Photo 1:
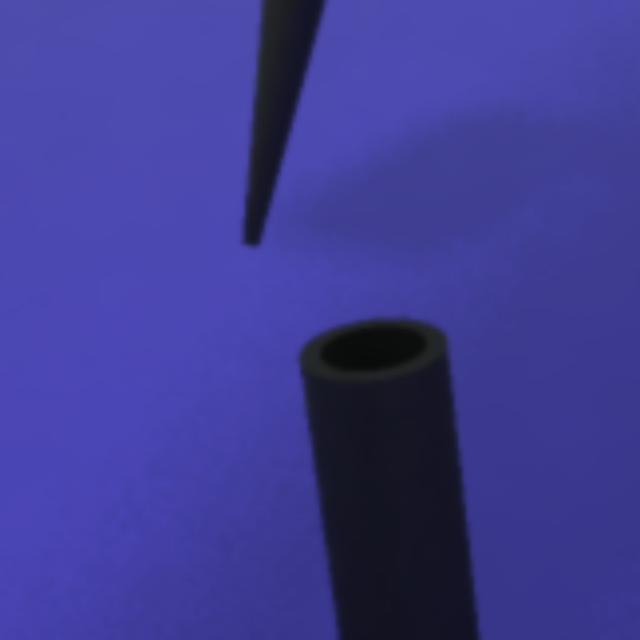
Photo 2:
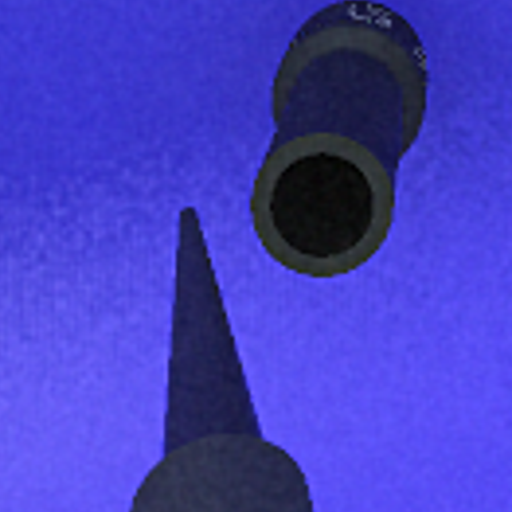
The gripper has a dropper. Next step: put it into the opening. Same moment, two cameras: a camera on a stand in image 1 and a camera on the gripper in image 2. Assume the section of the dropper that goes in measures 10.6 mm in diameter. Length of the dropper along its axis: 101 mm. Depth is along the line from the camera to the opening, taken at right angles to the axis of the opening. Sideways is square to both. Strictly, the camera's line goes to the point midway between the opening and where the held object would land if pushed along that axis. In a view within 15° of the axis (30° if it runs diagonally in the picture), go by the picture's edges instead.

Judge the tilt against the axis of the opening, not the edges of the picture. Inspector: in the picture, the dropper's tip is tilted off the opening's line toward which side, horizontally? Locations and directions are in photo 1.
Left
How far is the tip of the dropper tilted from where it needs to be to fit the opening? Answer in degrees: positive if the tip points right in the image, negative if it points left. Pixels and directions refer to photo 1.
-17°
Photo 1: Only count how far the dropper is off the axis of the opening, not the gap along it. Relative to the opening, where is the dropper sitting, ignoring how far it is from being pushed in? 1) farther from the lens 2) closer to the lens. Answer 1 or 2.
2
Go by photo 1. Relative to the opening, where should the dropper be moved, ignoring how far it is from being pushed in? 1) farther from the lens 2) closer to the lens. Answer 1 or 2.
1
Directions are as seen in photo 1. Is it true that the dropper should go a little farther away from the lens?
Yes
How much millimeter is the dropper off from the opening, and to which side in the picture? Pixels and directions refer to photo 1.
13 mm to the left
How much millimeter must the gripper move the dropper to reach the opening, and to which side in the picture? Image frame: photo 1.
13 mm to the right
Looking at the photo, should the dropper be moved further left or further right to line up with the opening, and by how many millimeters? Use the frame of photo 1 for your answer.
Further right, 13 mm
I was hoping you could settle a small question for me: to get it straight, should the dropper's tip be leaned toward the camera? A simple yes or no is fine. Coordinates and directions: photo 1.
No
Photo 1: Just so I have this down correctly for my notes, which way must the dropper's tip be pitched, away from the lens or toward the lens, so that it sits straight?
Away
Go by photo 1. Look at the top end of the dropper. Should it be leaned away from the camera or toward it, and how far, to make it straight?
Toward the camera, 2 degrees
